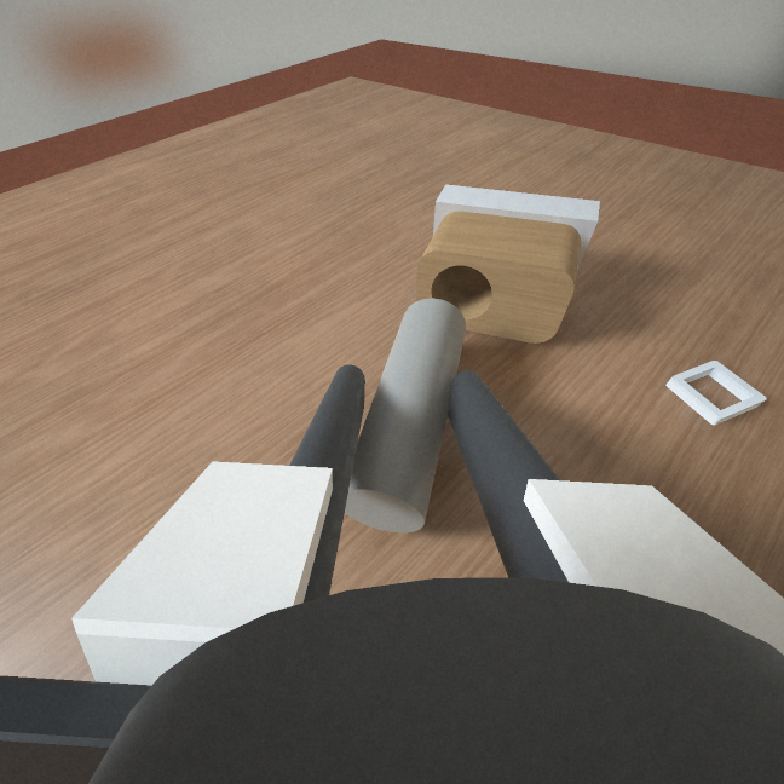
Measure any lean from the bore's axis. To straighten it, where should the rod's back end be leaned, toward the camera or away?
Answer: It should be leaned away from the camera.

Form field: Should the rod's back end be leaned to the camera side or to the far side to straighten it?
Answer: The back end should be leaned 2° to the far side.

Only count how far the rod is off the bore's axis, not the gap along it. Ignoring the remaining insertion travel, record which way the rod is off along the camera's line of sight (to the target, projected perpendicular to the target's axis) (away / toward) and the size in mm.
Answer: Away, 4 mm

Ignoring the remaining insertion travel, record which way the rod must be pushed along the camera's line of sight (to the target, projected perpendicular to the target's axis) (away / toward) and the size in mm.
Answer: Toward, 4 mm

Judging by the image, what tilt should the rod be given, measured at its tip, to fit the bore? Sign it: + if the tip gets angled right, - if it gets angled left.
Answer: 5°

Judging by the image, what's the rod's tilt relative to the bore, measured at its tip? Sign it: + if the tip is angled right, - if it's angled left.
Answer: -5°

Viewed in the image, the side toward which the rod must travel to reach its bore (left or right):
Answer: Right

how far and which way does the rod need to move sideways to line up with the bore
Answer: 6 mm right

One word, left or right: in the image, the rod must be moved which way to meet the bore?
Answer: right
